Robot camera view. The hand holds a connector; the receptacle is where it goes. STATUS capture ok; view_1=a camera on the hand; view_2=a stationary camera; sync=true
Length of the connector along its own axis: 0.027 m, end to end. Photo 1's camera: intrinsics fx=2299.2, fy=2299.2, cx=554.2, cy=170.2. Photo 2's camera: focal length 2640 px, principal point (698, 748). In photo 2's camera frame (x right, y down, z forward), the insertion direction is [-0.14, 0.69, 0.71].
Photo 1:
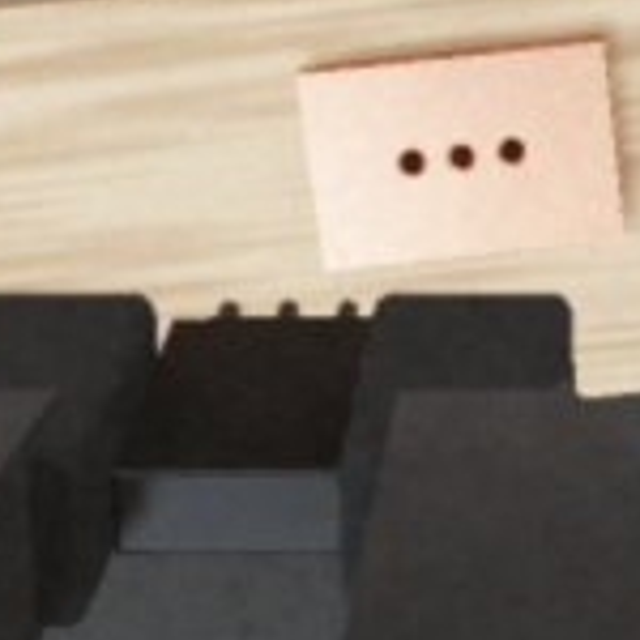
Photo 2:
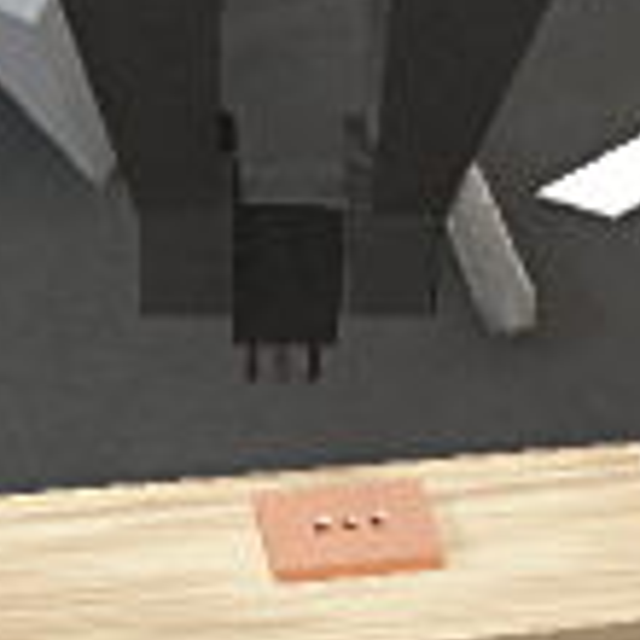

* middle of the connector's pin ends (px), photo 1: (289, 310)
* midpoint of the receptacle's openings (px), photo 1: (462, 158)
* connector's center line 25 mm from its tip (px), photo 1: (236, 497)
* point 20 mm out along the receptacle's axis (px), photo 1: (448, 245)
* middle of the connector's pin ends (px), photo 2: (281, 378)
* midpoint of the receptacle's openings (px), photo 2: (349, 523)
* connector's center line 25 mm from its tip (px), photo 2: (291, 203)
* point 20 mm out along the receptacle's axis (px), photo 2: (358, 396)
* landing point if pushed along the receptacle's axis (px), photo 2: (275, 538)
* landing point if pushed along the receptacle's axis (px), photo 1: (329, 193)
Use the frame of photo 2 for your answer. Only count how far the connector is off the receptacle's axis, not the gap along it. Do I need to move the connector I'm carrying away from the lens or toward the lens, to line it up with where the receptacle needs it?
I need to move it away from the lens.
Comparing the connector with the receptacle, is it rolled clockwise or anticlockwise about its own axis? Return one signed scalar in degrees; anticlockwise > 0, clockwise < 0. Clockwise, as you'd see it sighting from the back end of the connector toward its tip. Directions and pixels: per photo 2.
-6
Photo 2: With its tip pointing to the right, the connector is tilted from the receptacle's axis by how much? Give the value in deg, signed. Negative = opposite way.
-1
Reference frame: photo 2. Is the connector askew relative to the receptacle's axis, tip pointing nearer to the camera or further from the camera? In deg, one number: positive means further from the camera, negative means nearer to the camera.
2
